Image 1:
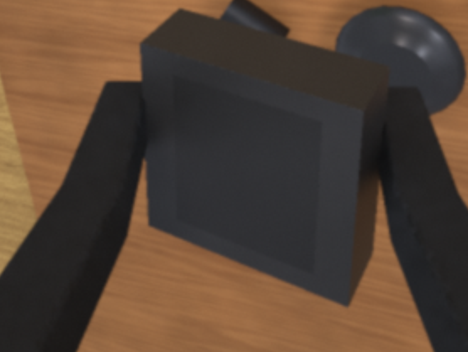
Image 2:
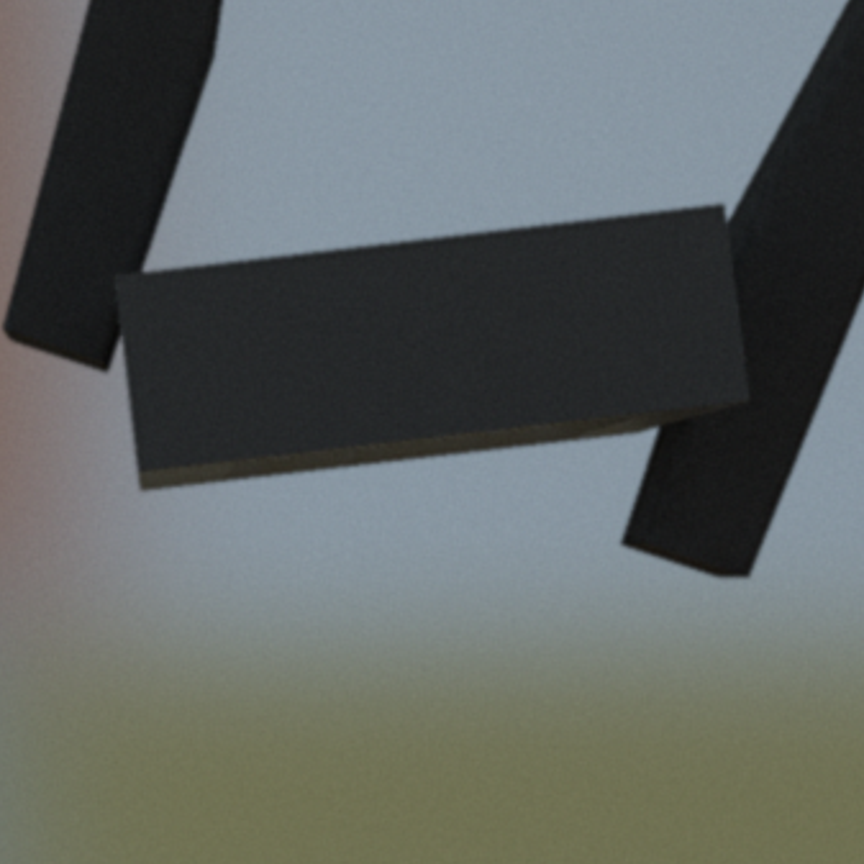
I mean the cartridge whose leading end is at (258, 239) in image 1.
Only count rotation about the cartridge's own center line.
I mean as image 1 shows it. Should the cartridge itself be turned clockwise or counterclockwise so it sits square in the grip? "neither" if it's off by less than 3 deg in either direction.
counterclockwise

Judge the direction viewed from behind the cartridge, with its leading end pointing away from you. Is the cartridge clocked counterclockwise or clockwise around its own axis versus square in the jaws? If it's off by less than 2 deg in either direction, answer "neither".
clockwise

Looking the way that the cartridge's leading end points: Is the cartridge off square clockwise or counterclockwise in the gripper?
clockwise

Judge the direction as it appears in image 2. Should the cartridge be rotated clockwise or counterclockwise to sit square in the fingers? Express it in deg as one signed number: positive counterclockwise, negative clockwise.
-25
